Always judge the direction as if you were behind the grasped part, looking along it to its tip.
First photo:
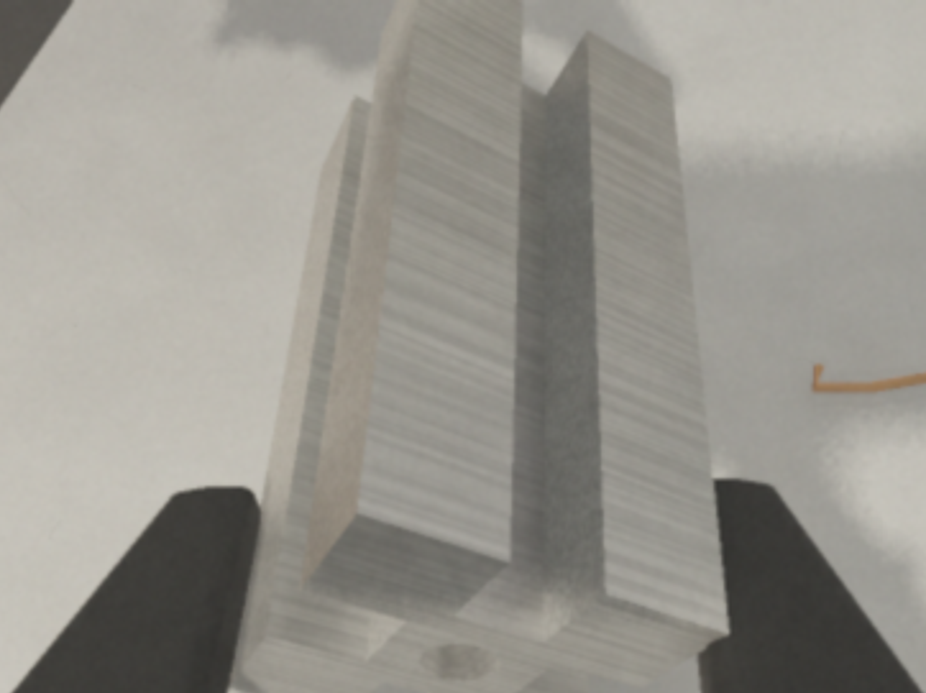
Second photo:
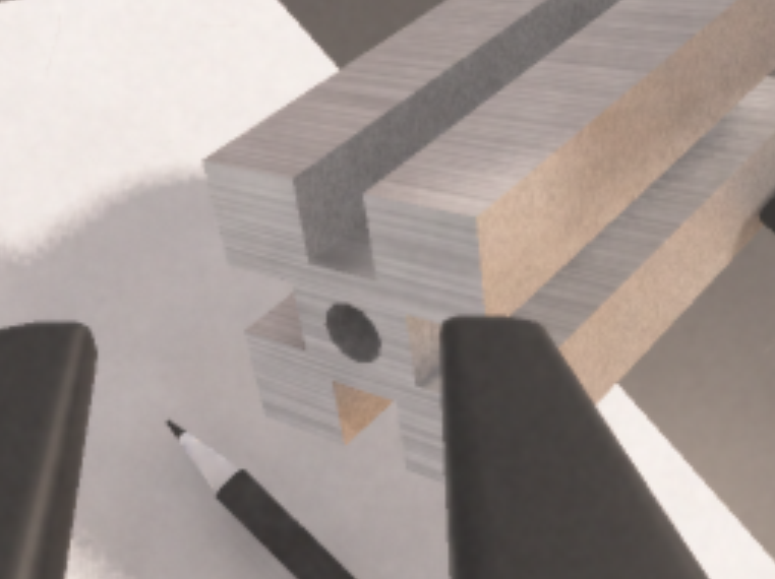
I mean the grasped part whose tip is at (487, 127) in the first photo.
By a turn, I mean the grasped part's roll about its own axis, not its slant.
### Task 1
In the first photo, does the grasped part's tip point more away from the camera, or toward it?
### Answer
away

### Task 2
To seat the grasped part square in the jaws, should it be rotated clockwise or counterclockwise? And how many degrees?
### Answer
counterclockwise, 32°

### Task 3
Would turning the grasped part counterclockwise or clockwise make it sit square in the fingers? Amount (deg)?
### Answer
counterclockwise, 32°

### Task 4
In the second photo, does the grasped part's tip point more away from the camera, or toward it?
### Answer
toward
